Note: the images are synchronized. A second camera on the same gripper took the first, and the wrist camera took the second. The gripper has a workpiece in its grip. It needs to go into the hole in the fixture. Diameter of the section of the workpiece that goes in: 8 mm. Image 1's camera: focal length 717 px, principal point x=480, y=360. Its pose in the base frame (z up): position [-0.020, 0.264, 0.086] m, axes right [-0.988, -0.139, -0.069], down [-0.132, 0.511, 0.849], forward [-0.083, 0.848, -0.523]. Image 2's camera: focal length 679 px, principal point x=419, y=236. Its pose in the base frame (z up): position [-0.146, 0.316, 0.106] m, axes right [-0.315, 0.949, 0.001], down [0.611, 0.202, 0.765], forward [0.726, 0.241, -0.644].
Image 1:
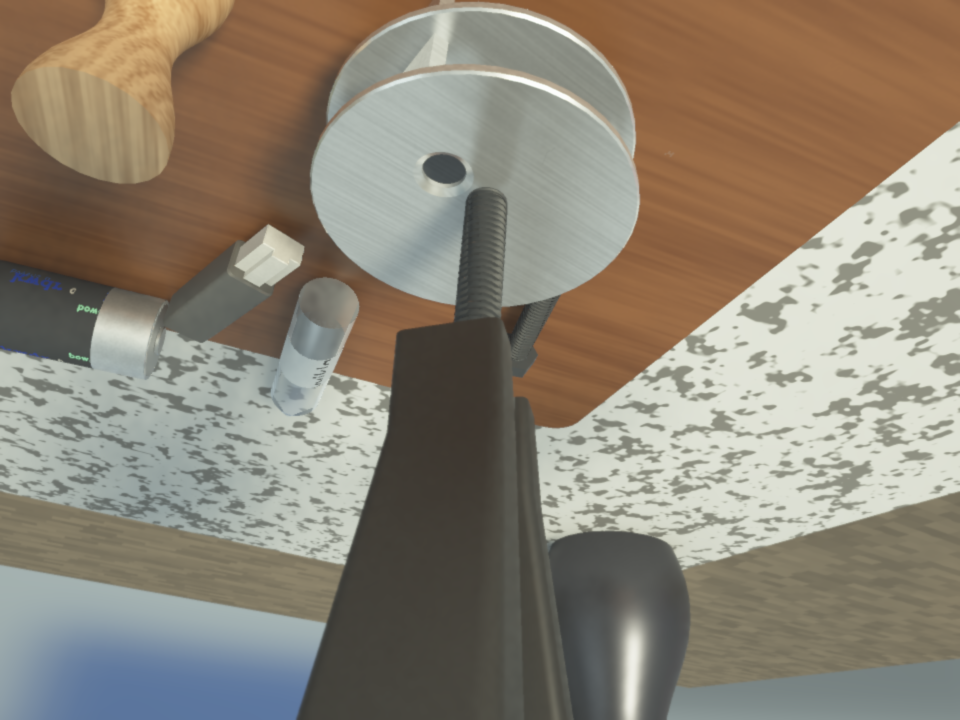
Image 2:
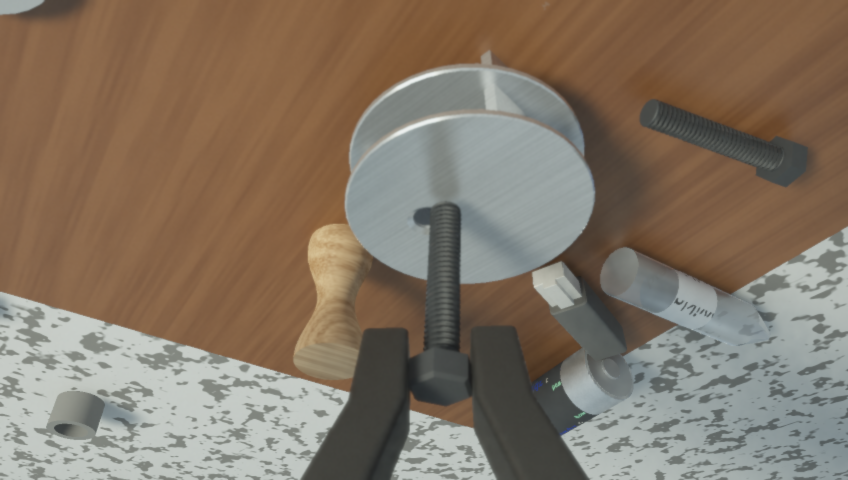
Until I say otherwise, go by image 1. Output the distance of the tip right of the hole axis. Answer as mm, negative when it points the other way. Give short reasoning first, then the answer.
Tip at x=486, y=201, hole at x=443, y=175
Gap along the axis ≈ 3.4 mm
Pushed straight in, it lands at x=488, y=188
Its miss has a component of 45.7 px right
Scale that way ≈ 5.35 px/mm
Offset = 45.7 / 5.35 = 8.5 mm
Answer: +8.5
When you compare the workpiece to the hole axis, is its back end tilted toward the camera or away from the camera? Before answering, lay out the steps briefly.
Tip at x=486, y=201
20 mm back along its center line: x=480, y=283
If it were straight, that would be at x=479, y=287
The difference has a component of 3.6 px toward the camera
At about 3.58 px/mm, that's 3.6 / 3.58 = 1.0 mm
Its back end leans asin(1.0 / 20) = 3° that way, so its tip points away from the camera
Answer: Toward
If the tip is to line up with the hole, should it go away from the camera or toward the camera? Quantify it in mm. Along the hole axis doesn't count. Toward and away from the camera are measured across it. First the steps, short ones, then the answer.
Image 1: tip at x=486, y=201, hole at x=443, y=175
Image 2: tip at x=445, y=211, hole at x=428, y=221
Let g be the gap along the axis, d the offset away from image 1's camera, and s the offset to the right in image 1
s ≈ 8.5 mm
In image 1 it looks 3.5 mm out along the axis: 0.7 g + 0.71 d - 0.03 s = 3.5
In image 2 it looks 4.3 mm across the axis (right is positive): 0.96 d + 0.29 s = 4.3
Solving: g = 3.4 mm, d = 1.9 mm
Answer: Toward, 1.9 mm
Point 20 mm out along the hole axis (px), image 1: x=432, y=258
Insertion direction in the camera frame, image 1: [0.07, -0.85, 0.52]
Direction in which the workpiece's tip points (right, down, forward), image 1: [0.06, -0.82, 0.57]
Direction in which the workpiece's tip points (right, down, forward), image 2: [0.05, -0.75, 0.66]
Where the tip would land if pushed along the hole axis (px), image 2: x=445, y=201
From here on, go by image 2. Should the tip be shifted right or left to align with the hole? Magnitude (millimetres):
Left, 4.4 mm
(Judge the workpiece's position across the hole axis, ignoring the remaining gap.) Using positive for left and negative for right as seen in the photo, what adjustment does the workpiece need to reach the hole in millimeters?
+4.4 mm
